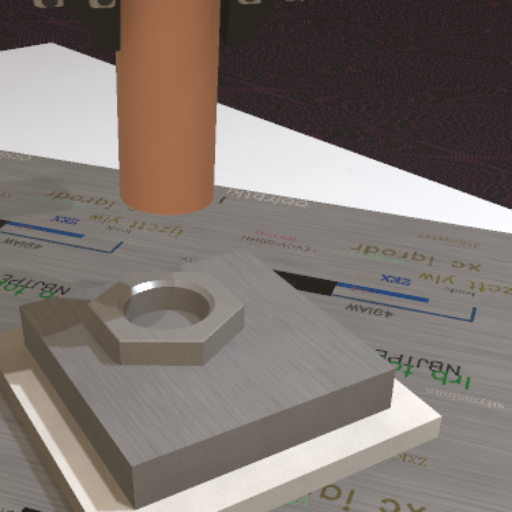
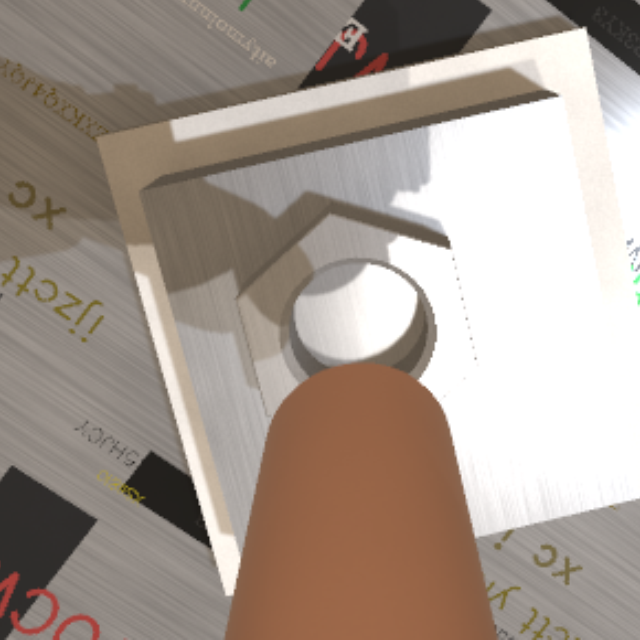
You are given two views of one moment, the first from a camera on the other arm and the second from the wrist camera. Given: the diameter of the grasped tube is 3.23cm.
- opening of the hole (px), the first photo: [166, 303]
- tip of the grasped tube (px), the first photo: [167, 194]
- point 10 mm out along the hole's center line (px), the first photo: [165, 280]
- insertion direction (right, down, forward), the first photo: [-0.04, 0.84, 0.53]
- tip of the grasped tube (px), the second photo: [359, 450]
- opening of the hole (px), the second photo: [358, 333]
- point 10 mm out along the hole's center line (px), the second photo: [357, 352]
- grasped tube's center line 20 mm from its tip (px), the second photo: [360, 531]
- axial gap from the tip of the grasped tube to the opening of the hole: 45 mm
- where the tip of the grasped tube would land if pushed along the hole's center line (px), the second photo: [365, 340]
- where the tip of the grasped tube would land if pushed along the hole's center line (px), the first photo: [171, 305]
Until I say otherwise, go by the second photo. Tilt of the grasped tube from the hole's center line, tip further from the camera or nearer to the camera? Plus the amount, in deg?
1° nearer
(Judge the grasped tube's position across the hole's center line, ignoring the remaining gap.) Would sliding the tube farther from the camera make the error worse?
Yes
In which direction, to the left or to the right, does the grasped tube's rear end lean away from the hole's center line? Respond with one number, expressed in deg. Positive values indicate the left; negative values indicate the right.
-2
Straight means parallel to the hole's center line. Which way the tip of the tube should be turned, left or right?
It should be turned to the right.
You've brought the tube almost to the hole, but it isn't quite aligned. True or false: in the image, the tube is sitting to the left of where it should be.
False
